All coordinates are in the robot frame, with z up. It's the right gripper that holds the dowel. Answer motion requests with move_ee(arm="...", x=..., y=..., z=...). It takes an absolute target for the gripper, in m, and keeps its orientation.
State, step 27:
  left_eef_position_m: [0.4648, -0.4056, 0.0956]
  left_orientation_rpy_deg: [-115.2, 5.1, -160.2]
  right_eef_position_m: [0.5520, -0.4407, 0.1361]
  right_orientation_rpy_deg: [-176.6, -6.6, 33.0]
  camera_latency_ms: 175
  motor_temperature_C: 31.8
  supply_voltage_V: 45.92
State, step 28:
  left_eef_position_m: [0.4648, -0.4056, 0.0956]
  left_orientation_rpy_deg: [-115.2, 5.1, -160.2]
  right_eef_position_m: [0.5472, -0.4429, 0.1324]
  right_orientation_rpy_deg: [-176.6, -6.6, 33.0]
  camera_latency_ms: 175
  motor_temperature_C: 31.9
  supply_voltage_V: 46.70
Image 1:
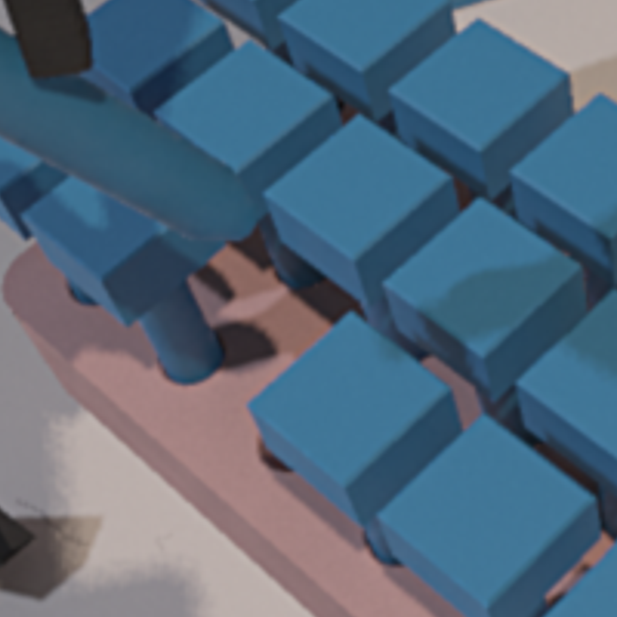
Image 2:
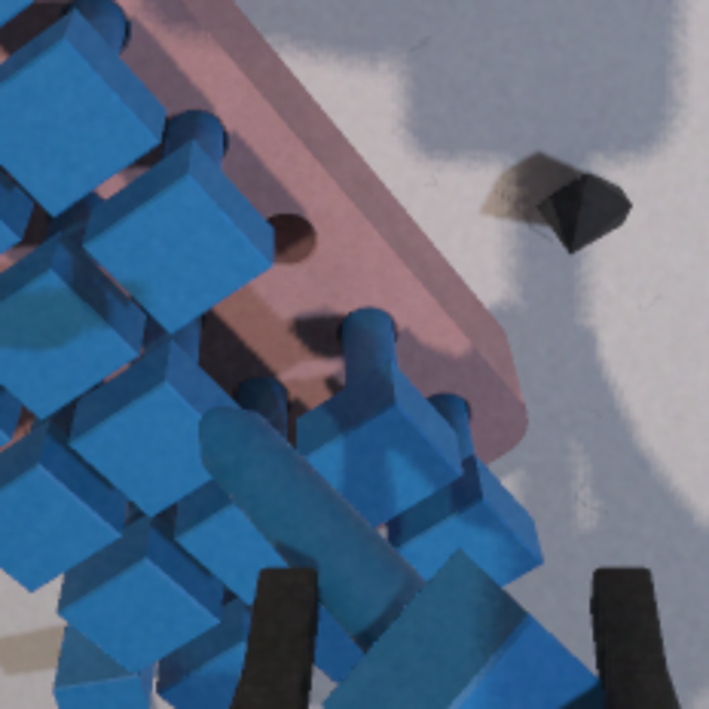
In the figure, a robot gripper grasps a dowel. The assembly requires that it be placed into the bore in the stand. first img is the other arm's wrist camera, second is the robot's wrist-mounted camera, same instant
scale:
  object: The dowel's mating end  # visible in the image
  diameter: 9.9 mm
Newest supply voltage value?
46.70 V

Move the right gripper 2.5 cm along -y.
move_ee(arm="right", x=0.5472, y=-0.4679, z=0.1324)

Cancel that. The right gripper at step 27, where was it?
[0.5520, -0.4407, 0.1361]
